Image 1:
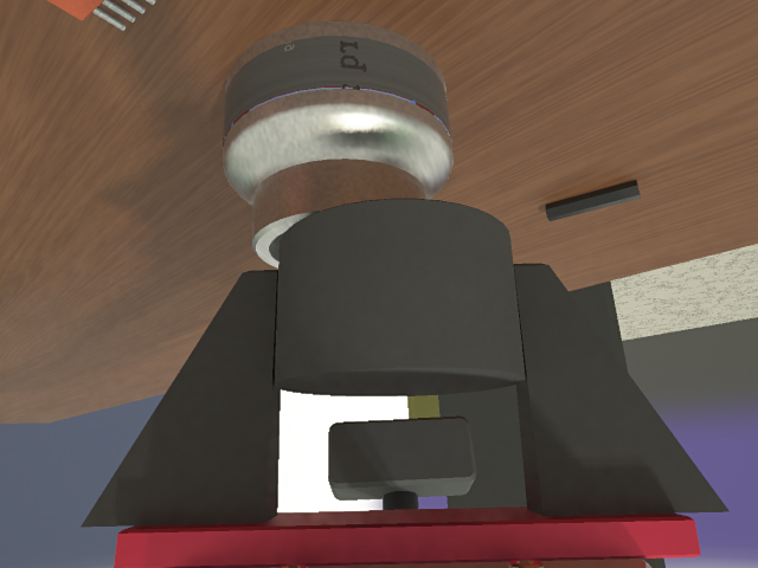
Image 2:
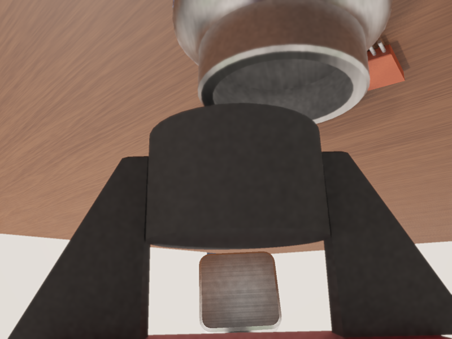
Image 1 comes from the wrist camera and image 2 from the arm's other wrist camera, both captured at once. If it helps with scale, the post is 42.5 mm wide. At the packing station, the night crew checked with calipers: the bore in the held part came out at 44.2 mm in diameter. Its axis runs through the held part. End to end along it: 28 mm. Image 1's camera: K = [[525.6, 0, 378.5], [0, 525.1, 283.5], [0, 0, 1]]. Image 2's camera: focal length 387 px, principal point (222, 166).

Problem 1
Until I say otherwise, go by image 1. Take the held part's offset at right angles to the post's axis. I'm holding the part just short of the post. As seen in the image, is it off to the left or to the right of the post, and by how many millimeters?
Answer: To the right, 11.6 mm
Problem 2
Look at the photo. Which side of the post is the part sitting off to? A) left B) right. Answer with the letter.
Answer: B
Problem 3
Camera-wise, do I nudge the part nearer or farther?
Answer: farther
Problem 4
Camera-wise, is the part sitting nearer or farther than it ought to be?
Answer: nearer
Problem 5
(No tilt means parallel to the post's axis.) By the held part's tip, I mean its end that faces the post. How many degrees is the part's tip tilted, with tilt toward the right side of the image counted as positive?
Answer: 2°
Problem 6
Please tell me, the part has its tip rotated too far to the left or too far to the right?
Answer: Too far to the right.
